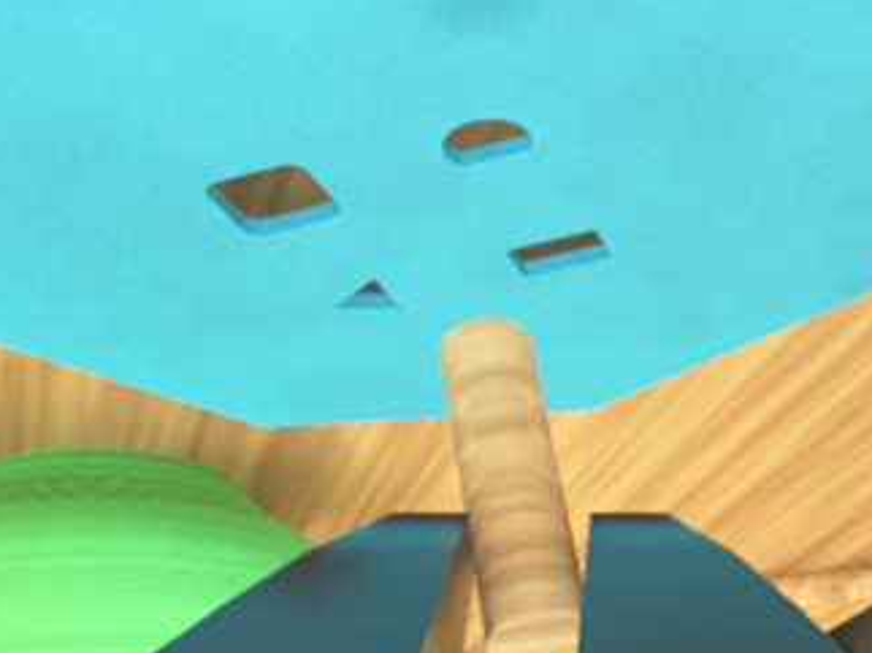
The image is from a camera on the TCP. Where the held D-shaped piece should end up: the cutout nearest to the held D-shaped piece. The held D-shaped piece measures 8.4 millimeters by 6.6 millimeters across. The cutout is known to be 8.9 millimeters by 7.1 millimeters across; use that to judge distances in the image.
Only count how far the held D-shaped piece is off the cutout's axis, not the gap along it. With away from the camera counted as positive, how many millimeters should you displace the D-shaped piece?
7 mm

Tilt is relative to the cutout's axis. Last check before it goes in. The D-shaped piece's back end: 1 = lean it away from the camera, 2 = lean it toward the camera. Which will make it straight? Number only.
1

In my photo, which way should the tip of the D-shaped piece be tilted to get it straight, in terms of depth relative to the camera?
Toward the camera

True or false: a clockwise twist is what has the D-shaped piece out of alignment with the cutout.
True

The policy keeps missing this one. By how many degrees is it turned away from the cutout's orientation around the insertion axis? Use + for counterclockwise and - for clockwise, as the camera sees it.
-16°

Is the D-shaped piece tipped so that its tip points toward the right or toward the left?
Its tip points toward the left.

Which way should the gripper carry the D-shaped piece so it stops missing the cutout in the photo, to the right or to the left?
It should carry it to the right.

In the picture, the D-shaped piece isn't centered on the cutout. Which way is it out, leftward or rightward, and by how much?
Leftward, 2 mm

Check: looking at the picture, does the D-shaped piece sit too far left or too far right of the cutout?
Too far left
